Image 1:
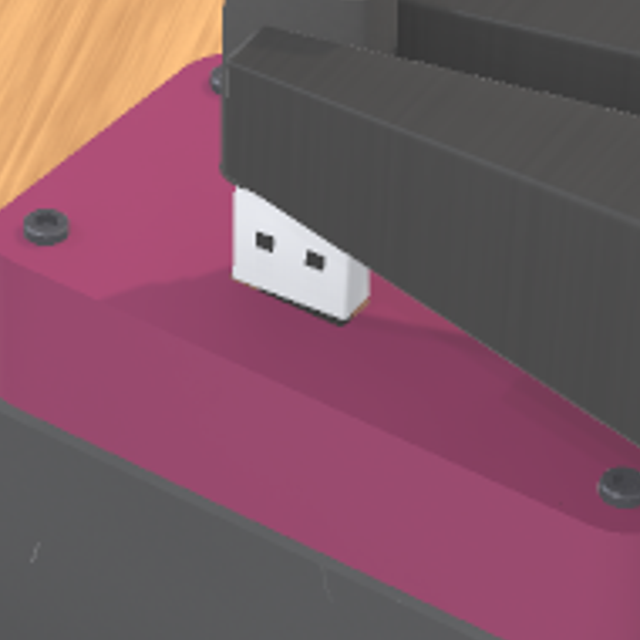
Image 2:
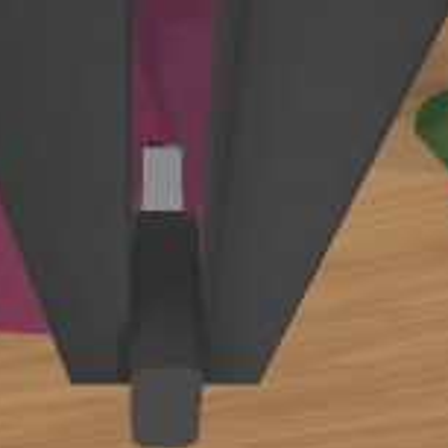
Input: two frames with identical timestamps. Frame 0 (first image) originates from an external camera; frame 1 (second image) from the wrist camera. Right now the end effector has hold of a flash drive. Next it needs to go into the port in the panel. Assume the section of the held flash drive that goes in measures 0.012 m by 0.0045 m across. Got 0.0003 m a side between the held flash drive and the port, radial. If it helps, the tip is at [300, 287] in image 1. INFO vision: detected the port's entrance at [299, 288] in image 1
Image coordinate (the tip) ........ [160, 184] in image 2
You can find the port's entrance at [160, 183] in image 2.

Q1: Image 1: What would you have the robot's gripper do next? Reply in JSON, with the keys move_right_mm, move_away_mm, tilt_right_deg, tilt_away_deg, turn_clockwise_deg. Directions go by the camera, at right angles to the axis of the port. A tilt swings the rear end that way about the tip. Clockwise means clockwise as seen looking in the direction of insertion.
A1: {"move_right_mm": -0.1, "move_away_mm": 0.1, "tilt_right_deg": 1, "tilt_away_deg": 1, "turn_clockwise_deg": 4}
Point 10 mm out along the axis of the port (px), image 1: [304, 200]
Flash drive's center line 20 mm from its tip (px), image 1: [306, 110]
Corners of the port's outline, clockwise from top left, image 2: [144, 141], [186, 144], [175, 222], [135, 220]
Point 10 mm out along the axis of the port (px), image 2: [159, 240]
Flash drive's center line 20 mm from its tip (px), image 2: [163, 302]
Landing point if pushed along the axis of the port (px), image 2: [160, 182]
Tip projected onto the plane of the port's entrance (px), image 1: [300, 289]
